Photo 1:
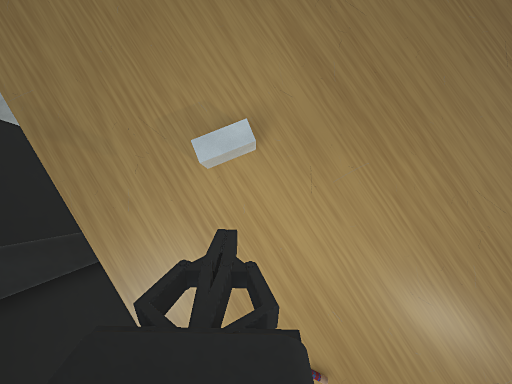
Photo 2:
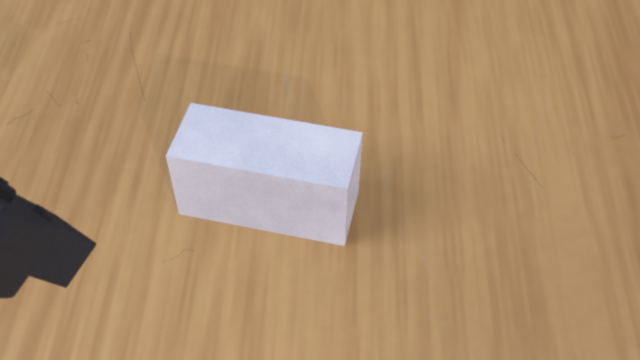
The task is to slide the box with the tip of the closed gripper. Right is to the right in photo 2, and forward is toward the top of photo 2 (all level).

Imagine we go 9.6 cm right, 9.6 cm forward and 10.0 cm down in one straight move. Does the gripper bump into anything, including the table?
Yes.
